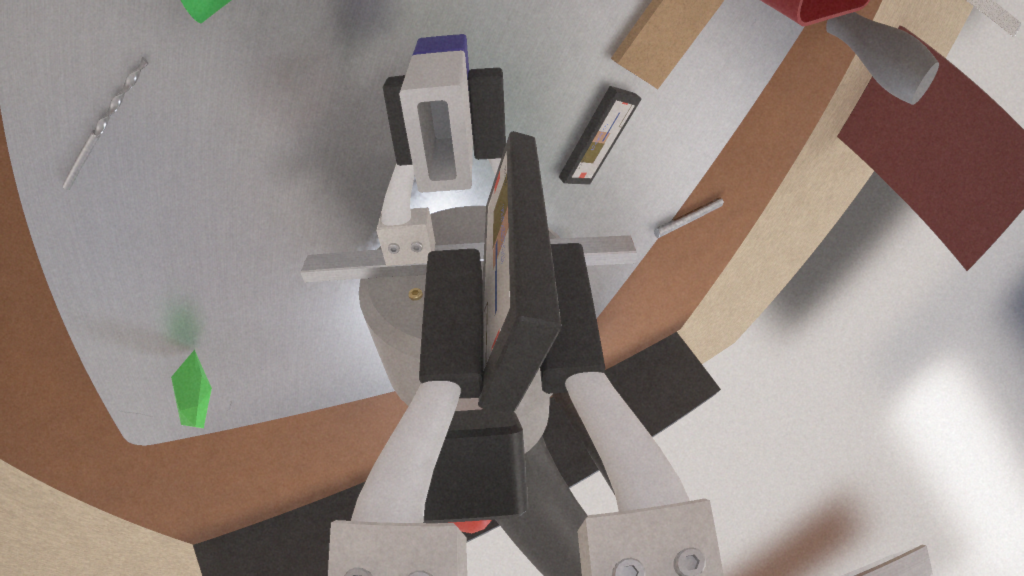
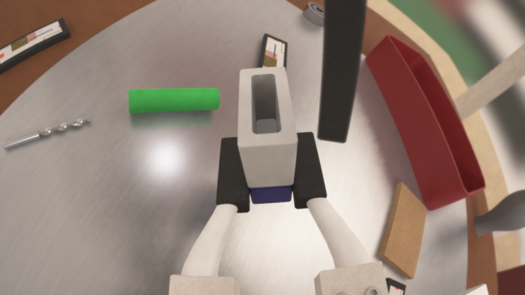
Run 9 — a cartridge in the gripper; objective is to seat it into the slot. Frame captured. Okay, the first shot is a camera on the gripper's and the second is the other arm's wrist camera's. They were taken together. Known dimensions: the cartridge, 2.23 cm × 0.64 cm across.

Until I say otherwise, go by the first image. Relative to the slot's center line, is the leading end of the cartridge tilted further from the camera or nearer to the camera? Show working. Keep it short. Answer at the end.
Leading end at (509, 172)
50 mm back along its center line: (514, 320)
If it were straight, that would be at (523, 346)
The difference has a component of 23.6 px nearer to the camera
At about 3.39 px/mm, that's 23.6 / 3.39 = 7.0 mm
Its rear end leans asin(7.0 / 50) = 8° that way, so its leading end points further from the camera
Answer: further

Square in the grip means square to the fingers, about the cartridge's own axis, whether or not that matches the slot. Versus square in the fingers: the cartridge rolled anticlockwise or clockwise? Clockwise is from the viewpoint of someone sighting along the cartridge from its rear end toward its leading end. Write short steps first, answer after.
Across its leading end, its midline runs from (499, 170) to (520, 175)
Square in the fingers, that would run from (498, 173) to (521, 172)
So it's rolled about 19° clockwise
Answer: clockwise

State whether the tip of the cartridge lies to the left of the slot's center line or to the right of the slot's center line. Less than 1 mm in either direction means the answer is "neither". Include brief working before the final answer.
Leading end at (509, 172), slot at (437, 142)
Gap along the axis ≈ 2.9 mm
Pushed straight in, it lands at (509, 166)
Its miss has a component of 72.1 px to the right
Scale that way ≈ 4.09 px/mm
Offset = 72.1 / 4.09 = 17.6 mm
Answer: right

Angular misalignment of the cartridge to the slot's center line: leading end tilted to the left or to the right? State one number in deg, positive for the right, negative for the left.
2

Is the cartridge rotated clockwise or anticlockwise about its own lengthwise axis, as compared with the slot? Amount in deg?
19° clockwise

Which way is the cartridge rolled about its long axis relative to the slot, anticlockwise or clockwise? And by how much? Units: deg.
19° clockwise

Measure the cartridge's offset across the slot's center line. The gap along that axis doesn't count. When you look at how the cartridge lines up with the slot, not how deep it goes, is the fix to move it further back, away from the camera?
No

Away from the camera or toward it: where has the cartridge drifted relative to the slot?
Away from it
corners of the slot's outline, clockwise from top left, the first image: (416, 102), (447, 99), (457, 179), (429, 181)
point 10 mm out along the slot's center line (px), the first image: (434, 166)
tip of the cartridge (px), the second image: (335, 111)
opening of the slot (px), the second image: (264, 100)
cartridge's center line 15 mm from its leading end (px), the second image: (341, 55)
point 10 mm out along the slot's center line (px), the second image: (262, 70)
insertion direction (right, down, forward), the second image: [0.05, 0.58, 0.81]
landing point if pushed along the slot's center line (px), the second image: (333, 119)

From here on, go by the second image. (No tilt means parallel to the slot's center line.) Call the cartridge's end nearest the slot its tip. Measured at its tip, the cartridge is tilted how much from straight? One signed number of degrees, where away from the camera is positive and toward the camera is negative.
-8°
